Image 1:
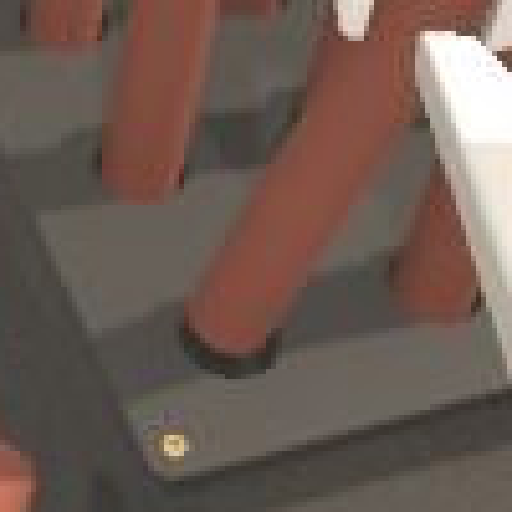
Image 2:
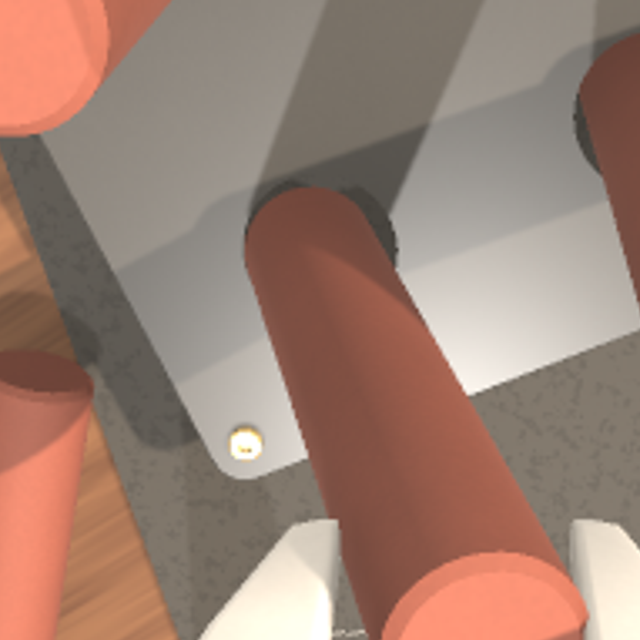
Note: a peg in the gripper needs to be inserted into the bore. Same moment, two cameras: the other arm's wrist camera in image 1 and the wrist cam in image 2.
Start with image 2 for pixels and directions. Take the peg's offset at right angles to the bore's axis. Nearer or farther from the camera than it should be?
nearer
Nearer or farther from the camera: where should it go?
farther
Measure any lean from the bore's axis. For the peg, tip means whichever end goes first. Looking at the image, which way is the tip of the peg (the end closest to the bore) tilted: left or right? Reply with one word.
left
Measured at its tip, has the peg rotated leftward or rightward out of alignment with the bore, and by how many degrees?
Leftward, 12°
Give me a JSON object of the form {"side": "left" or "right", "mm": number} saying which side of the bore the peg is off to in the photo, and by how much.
{"side": "left", "mm": 1.4}
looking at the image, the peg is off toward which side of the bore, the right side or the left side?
the left side
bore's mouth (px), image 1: [229, 336]
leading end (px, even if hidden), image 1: [225, 322]
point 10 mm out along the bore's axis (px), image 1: [239, 302]
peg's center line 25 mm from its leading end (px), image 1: [278, 239]
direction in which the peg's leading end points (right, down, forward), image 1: [-0.33, 0.66, 0.68]
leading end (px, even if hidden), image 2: [308, 248]
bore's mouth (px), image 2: [320, 251]
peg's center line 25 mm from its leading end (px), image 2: [339, 317]
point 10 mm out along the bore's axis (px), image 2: [314, 277]
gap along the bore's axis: 2.5 mm
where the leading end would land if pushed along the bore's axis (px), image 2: [310, 242]
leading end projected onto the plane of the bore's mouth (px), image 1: [223, 330]
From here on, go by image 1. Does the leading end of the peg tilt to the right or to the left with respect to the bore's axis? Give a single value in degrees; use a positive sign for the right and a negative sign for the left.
-12
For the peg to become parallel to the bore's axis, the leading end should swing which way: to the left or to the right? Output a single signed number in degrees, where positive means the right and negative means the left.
12
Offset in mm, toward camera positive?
-0.8 mm
